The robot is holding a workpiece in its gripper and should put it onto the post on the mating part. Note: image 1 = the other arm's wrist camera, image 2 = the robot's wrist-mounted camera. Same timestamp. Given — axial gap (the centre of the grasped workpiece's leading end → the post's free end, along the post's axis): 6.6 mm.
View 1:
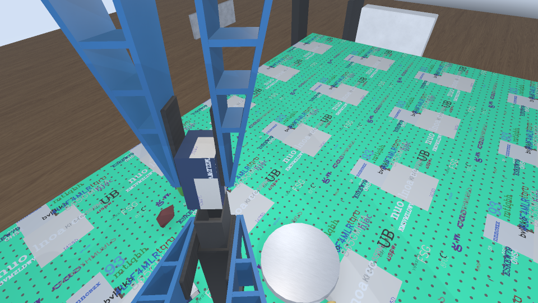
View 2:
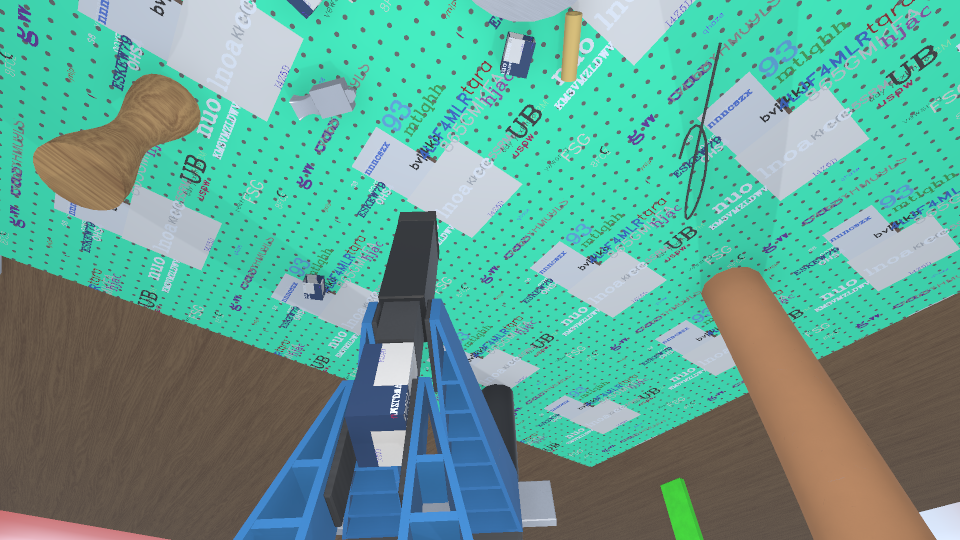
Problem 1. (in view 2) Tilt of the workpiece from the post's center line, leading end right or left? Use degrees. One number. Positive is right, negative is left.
0
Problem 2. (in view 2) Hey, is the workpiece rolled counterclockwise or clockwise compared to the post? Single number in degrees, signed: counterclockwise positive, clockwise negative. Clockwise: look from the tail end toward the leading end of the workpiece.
0
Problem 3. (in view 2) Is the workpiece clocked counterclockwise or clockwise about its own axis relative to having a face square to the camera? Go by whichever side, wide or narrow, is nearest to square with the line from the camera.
counterclockwise
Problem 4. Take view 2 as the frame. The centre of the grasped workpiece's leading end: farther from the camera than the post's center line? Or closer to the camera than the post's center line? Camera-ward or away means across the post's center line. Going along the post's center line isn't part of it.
closer
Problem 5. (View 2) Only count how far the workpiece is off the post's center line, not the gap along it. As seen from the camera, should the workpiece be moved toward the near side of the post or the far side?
far
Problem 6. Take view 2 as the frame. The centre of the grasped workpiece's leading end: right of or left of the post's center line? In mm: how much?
left, 1.0 mm
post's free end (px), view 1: [211, 206]
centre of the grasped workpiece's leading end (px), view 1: [209, 192]
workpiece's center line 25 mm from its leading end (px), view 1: [201, 149]
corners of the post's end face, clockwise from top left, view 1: [202, 192], [227, 191], [221, 222], [193, 223]
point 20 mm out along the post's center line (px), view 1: [204, 176]
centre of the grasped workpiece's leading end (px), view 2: [393, 367]
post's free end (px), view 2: [397, 359]
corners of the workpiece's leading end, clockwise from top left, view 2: [364, 343], [413, 341], [420, 390], [374, 392]
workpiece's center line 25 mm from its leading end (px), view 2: [382, 431]
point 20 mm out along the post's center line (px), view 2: [389, 406]
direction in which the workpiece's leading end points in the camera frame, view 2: [-0.03, -0.53, 0.85]
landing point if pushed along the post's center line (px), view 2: [396, 353]
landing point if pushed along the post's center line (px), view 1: [211, 201]
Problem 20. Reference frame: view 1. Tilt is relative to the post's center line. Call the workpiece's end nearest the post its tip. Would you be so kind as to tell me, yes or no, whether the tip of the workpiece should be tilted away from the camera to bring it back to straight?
Yes
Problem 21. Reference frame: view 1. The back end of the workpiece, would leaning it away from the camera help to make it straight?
No
